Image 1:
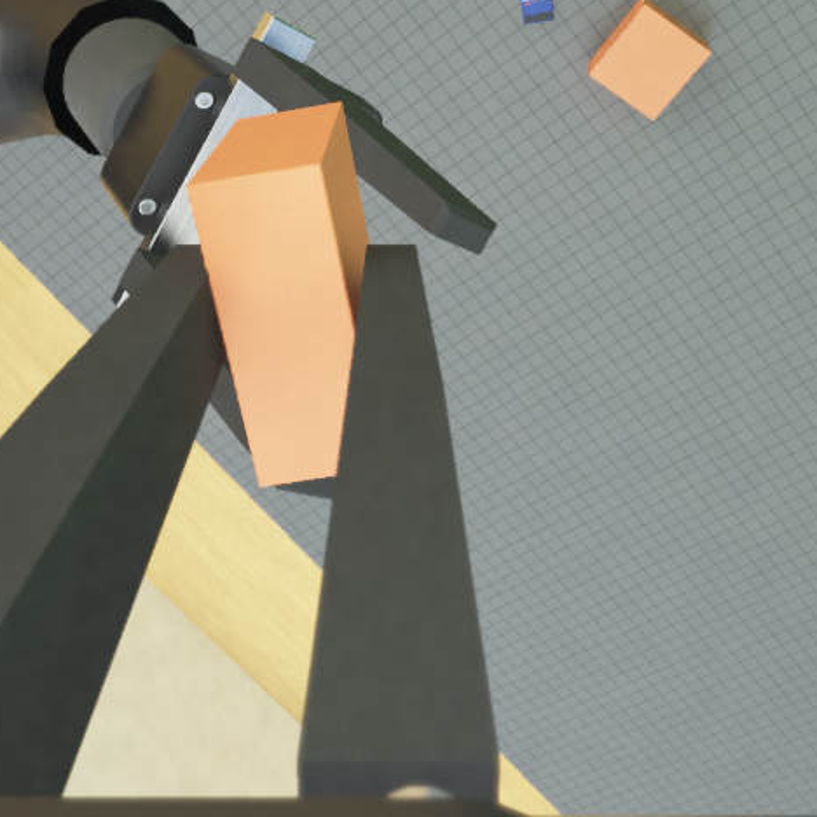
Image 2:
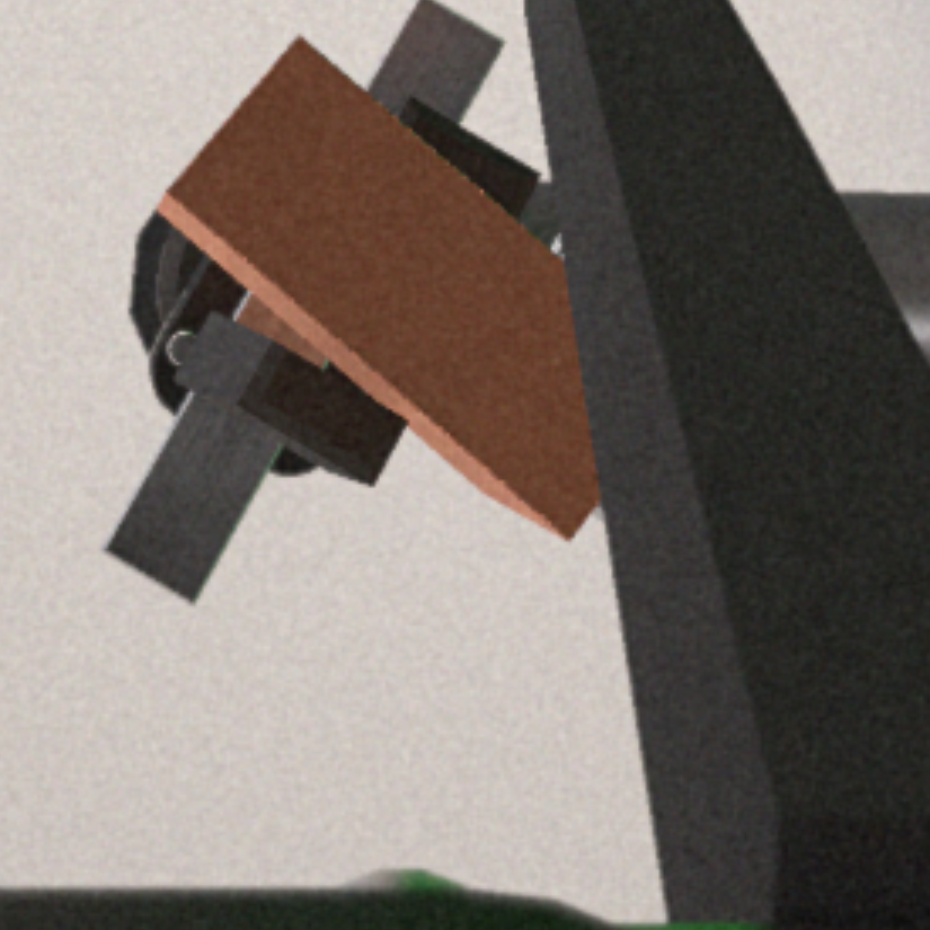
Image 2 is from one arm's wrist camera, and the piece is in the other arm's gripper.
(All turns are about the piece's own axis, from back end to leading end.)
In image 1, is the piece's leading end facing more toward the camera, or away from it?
away
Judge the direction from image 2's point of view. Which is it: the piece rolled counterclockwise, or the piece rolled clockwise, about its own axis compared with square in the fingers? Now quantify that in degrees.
10° clockwise
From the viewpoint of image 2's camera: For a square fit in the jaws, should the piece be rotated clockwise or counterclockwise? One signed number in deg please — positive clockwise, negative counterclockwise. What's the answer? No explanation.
-10
